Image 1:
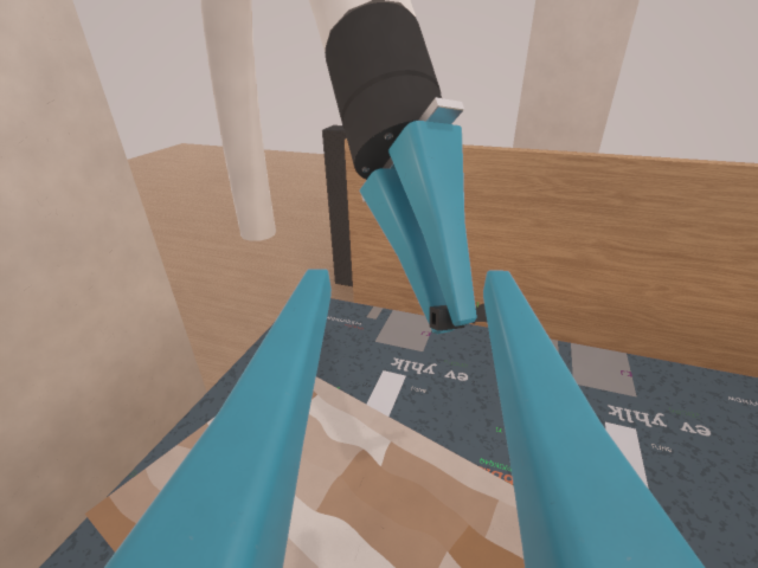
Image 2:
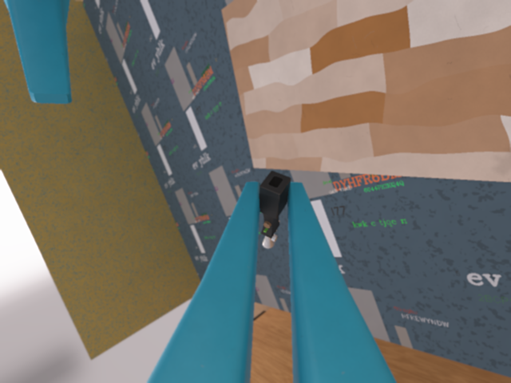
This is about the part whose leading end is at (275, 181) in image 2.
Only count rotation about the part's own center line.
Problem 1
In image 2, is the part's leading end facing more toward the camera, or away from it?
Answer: Toward

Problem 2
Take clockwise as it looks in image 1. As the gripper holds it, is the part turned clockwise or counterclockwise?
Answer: Clockwise

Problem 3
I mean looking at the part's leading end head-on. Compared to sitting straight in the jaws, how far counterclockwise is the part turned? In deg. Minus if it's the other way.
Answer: -26

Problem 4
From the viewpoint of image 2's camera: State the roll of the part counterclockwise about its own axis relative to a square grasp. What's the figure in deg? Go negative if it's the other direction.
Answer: -26

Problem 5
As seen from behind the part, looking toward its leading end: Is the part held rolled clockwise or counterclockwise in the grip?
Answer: Counterclockwise
